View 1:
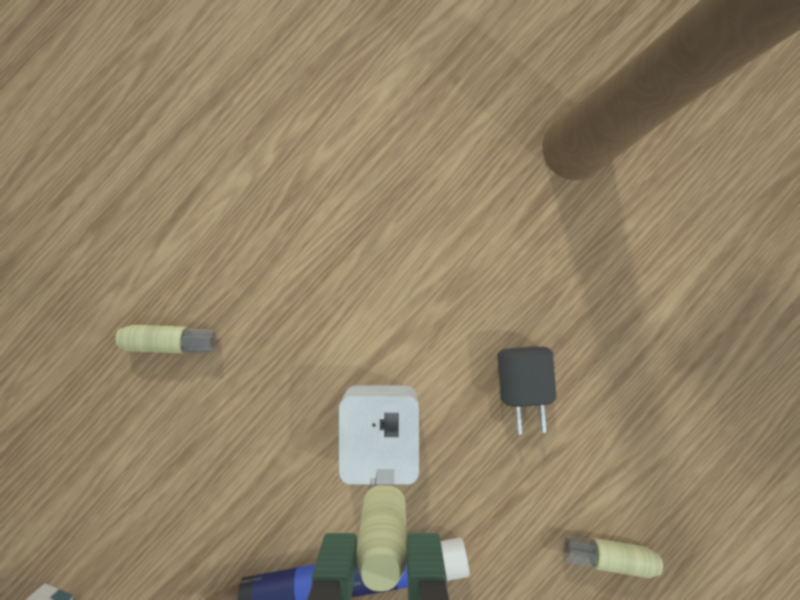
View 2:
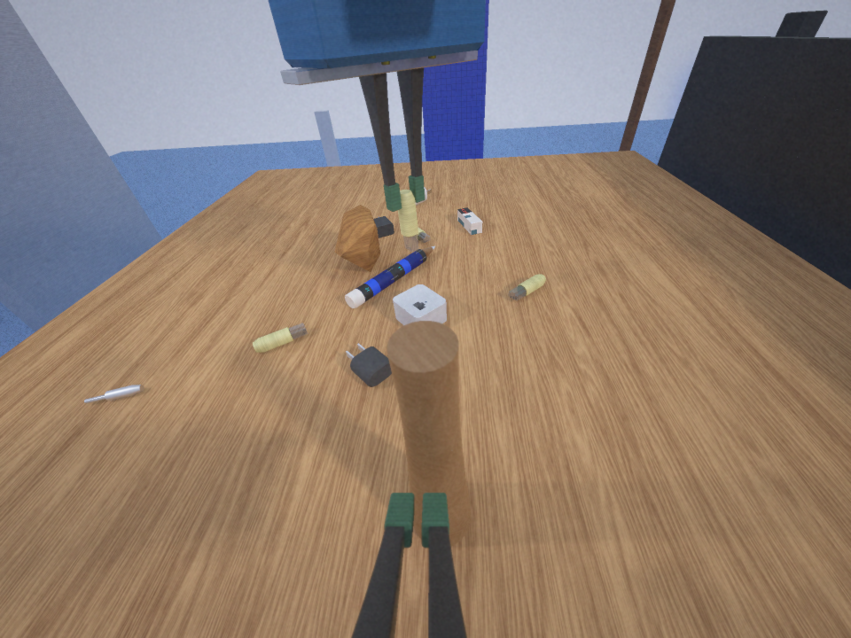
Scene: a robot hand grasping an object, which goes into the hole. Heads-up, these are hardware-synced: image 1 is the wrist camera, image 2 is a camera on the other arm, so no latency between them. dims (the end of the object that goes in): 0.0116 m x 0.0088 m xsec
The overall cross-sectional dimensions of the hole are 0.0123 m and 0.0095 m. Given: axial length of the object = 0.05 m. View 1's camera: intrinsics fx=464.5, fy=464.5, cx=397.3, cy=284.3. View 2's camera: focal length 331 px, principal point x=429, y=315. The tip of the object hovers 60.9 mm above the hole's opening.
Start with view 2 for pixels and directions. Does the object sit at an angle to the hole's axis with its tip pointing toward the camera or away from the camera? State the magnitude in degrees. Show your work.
If it were straight, the object would be seen about 61° from end-on
It's seen about 63° from end-on
Its tail end leans 63 - 61 = 2° away from the camera, so its tip points toward the camera
Answer: Toward, 2°

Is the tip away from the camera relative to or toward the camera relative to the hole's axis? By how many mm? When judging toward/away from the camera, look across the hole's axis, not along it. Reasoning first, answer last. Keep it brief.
View 2: tip at x=411, y=249, hole at x=419, y=305
View 1: tip at x=385, y=484, hole at x=391, y=424
Let g be the gap along the axis, d the offset away from view 2's camera, and s the offset to the right in view 2
s ≈ -0.9 mm
In view 2 it looks 49.9 mm out along the axis: 0.78 g + 0.62 d = 49.9
In view 1 it looks 21.0 mm out along the axis: 0.29 g + 0.81 d - 0.51 s = 21.0
Solving: g = 61.2 mm, d = 3.4 mm
Answer: Away, 3.4 mm
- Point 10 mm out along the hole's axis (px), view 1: x=391, y=431
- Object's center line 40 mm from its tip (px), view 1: x=381, y=549
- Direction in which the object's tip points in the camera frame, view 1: [0.00, -0.03, 1.00]
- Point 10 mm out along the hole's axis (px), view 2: x=418, y=297
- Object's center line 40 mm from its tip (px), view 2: x=406, y=204
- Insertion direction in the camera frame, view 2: [0.06, 0.76, 0.65]
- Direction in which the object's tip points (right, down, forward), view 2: [0.08, 0.77, 0.63]
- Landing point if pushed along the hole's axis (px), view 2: x=417, y=303
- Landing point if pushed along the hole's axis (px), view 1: x=388, y=431
